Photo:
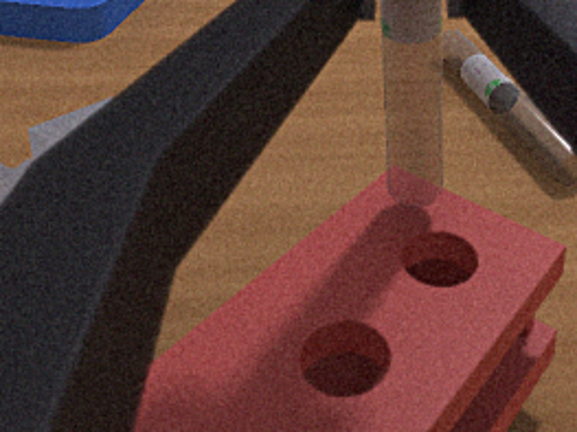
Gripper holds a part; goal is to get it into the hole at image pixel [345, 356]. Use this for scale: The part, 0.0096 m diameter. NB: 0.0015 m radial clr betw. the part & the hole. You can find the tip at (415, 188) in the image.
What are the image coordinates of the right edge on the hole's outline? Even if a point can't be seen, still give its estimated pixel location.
(391, 358)

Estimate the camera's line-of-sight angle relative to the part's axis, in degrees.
44.2

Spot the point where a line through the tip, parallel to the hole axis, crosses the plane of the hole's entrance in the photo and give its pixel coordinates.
(414, 209)

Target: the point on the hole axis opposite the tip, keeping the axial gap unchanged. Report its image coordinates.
(346, 332)

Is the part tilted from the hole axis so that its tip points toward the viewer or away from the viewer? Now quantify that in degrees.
9.5° away

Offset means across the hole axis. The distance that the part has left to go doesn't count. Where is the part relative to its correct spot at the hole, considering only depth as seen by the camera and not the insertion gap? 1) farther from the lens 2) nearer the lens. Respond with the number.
1

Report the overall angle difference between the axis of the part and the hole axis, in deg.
10.2
